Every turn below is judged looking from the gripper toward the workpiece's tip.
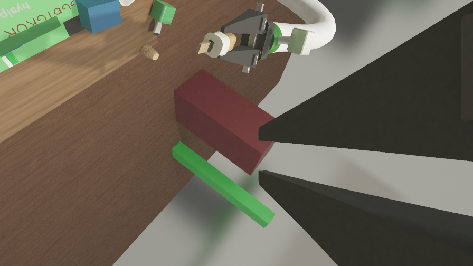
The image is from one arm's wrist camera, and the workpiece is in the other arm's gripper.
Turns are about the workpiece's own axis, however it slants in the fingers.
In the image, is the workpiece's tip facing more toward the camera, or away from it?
Toward
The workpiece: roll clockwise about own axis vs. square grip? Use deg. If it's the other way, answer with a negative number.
-16
